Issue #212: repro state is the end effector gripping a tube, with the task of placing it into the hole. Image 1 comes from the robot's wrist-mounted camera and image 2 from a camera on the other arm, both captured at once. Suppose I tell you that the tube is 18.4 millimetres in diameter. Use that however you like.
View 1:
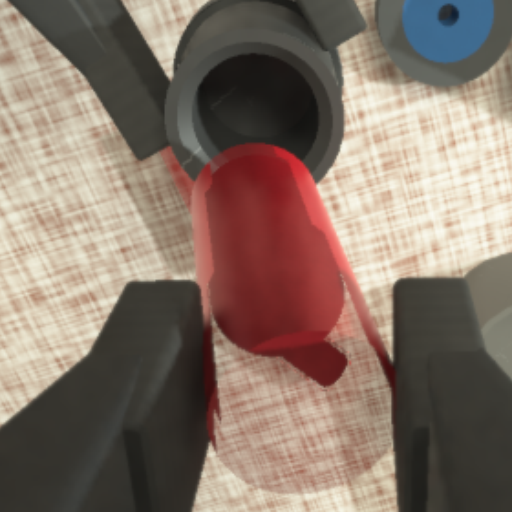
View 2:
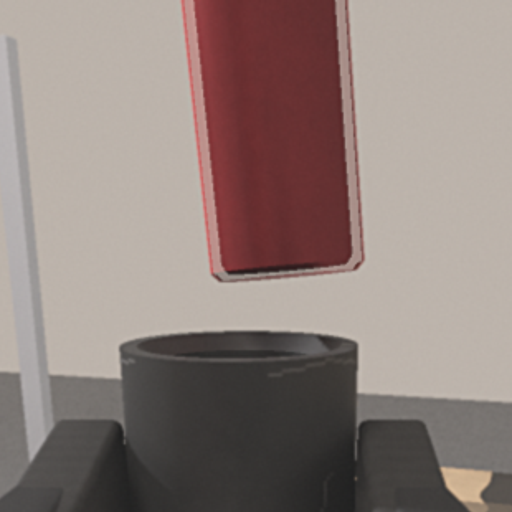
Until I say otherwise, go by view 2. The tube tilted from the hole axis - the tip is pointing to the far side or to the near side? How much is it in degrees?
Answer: 4° to the near side
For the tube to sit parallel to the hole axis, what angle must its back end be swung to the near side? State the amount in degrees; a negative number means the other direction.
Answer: 4
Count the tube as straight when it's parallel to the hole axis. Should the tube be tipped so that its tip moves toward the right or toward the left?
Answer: Its tip should move toward the left.
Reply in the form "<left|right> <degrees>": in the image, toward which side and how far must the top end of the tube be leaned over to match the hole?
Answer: right 5
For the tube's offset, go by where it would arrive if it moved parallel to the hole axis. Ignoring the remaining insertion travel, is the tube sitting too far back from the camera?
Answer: Yes.
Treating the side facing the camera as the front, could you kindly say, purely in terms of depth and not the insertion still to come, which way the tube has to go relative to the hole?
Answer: Toward the front
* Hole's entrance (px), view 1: (255, 121)
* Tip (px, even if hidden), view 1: (254, 202)
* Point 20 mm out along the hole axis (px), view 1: (252, 163)
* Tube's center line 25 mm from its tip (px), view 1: (273, 276)
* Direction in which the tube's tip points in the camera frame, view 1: [-0.20, -0.49, 0.85]
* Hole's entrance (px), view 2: (240, 343)
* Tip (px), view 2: (288, 276)
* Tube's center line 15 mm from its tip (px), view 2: (276, 142)
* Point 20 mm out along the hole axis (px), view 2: (235, 150)
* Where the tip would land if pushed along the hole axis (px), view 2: (288, 334)
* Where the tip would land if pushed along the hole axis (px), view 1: (255, 186)
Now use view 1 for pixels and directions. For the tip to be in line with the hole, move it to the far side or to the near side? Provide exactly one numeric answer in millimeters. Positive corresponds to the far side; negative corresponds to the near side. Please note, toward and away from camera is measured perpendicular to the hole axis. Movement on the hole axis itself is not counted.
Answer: -10.0
